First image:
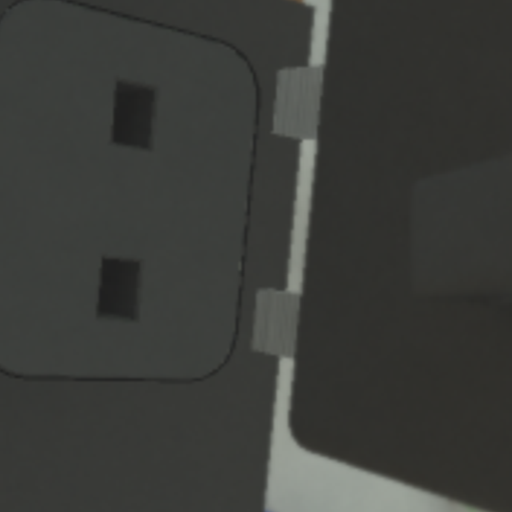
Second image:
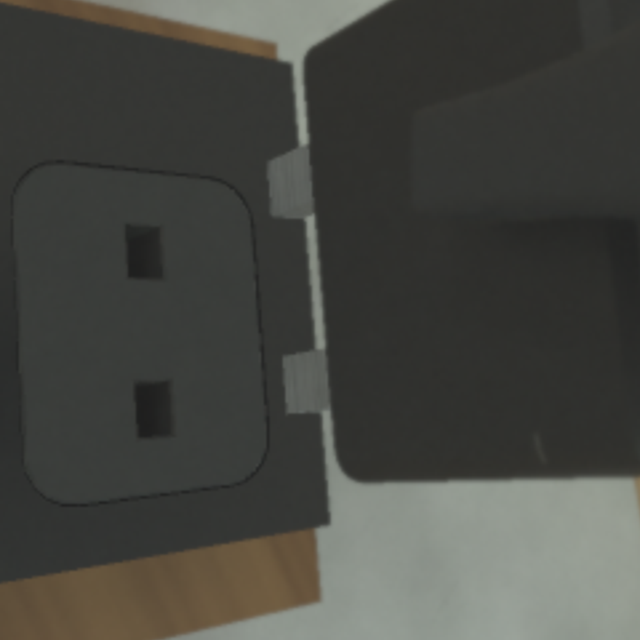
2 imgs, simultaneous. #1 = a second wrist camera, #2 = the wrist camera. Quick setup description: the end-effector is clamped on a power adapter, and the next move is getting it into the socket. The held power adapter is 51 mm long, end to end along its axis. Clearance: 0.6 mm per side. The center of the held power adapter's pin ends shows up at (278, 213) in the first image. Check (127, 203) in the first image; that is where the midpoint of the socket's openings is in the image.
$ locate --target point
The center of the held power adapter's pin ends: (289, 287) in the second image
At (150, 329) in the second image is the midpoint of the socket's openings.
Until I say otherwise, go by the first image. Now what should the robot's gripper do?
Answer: It's lined up and straight, so push it straight in.
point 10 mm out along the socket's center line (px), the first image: (165, 205)
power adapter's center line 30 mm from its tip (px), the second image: (479, 232)
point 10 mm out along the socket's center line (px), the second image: (185, 319)
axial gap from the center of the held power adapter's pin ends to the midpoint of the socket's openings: 34 mm
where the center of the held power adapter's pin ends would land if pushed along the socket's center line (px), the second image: (150, 327)
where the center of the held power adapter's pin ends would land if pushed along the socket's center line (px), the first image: (127, 205)
